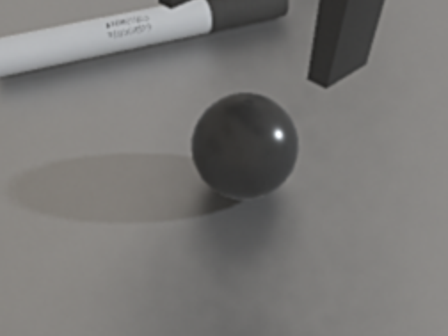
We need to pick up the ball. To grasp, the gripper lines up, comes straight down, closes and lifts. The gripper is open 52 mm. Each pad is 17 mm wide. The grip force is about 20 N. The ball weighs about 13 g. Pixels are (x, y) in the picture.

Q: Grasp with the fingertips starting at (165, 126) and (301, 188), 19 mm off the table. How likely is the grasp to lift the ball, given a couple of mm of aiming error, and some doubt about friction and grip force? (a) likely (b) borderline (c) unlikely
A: a
